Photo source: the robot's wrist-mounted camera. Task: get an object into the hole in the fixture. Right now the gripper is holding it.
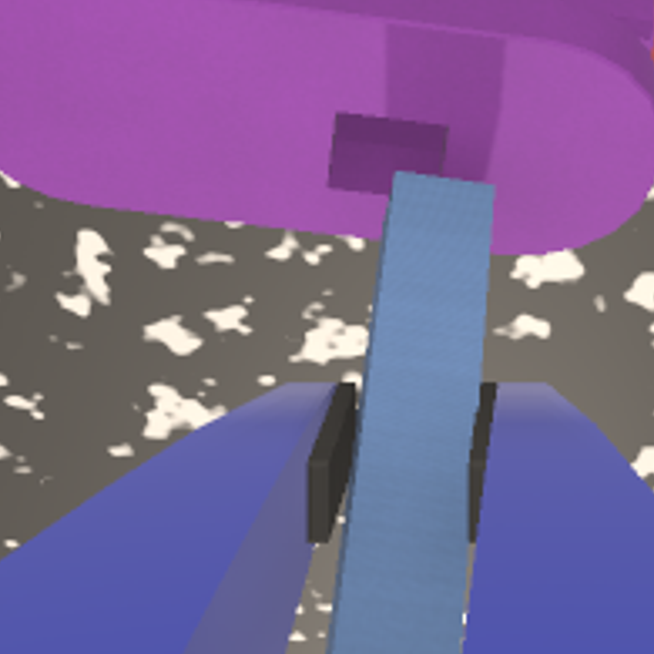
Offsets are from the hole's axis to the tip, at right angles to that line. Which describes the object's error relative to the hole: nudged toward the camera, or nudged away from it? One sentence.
It's nudged away from the camera.
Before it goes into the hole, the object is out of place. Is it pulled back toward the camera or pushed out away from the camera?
Pushed out
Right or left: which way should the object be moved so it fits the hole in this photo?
left
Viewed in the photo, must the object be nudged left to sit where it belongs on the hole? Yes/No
Yes
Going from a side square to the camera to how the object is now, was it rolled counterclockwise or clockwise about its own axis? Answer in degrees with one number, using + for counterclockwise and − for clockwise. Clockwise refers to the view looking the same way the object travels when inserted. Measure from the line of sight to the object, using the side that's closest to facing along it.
-5
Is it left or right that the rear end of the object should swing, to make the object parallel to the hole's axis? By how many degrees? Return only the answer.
0°
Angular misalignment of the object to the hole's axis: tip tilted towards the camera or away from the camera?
Towards
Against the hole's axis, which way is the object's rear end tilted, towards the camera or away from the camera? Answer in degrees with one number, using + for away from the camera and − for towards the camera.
10
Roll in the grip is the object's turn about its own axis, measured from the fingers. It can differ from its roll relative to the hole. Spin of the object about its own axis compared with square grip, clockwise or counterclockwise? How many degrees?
Clockwise, 12°
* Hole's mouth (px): [387, 157]
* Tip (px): [437, 203]
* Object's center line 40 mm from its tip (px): [400, 563]
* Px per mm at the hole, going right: 8.5
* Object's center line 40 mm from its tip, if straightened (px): [404, 533]
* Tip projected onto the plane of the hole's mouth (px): [439, 185]
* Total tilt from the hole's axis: 10°
